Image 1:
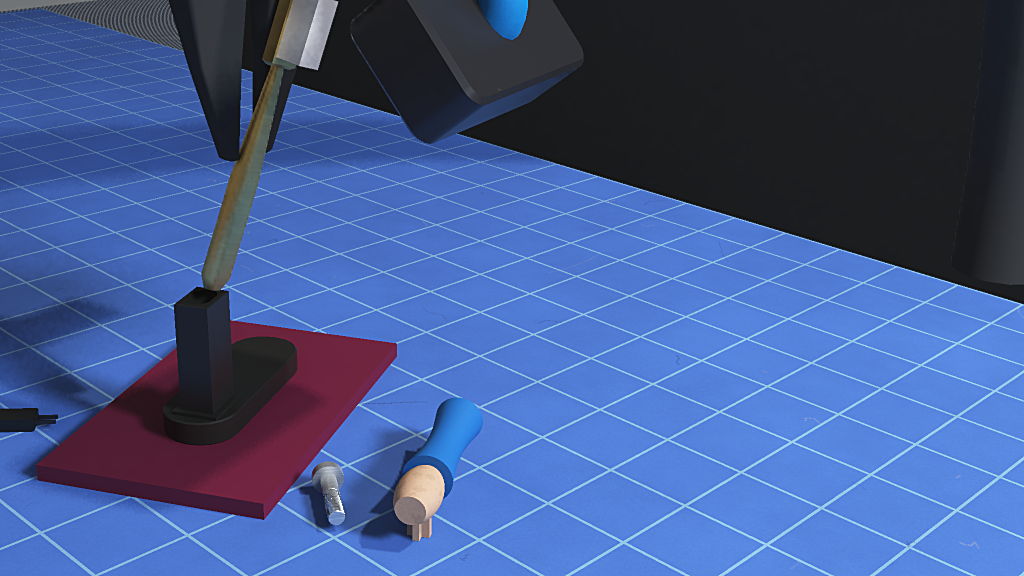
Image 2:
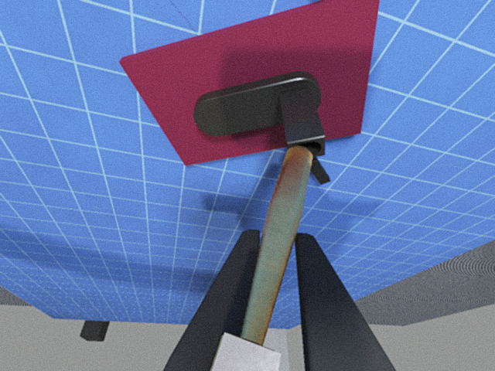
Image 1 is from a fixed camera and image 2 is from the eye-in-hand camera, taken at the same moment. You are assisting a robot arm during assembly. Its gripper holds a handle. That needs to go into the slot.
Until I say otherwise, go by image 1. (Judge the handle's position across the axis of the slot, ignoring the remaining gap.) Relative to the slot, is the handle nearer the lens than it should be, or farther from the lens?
Farther

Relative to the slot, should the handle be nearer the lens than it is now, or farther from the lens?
Nearer

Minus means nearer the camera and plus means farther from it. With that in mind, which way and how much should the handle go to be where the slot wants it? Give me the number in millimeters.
-1.2 mm

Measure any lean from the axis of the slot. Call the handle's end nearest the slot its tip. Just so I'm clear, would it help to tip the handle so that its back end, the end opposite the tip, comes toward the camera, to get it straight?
Yes

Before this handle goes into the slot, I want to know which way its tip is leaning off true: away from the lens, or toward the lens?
Toward the lens

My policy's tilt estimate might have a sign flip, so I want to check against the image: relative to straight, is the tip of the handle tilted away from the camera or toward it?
The tip is tilted toward the camera.

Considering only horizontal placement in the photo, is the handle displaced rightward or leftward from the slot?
It's displaced rightward.

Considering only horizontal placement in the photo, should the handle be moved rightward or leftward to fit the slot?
It should be moved leftward.

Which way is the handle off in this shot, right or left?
It's off to the right.

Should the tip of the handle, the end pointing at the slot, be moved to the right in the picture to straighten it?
Yes
